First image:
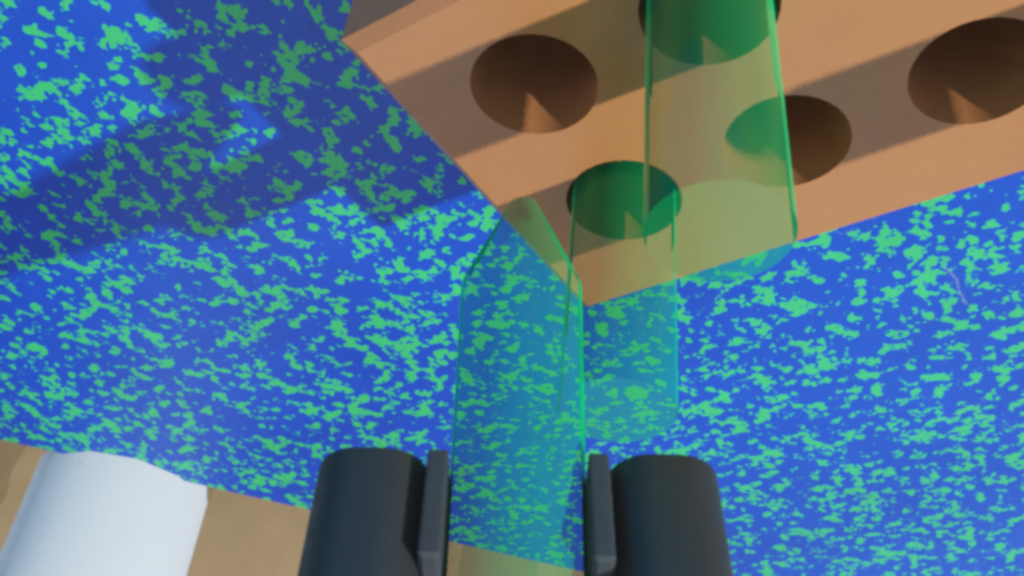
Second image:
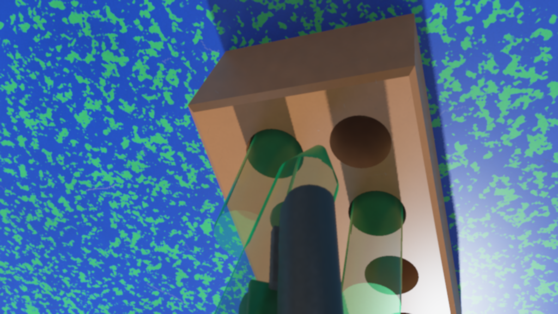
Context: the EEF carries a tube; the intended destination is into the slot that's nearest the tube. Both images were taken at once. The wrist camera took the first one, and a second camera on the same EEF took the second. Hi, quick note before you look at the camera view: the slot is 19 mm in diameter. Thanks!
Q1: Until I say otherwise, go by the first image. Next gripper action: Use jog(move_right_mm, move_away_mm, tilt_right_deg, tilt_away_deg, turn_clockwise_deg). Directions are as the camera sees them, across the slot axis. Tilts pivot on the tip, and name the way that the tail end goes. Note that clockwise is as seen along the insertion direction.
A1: jog(-0.4, -11.6, -4, -3, 0)
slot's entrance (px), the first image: (533, 86)
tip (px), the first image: (523, 205)
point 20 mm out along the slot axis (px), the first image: (522, 184)
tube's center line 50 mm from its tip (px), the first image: (516, 526)
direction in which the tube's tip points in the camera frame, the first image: [0.02, -0.82, 0.57]
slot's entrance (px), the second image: (360, 142)
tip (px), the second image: (319, 150)
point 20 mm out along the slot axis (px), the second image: (354, 179)
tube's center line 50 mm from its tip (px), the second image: (272, 278)
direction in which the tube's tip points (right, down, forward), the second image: [0.26, -0.56, 0.78]
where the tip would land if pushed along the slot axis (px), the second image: (325, 128)
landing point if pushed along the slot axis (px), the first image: (530, 143)
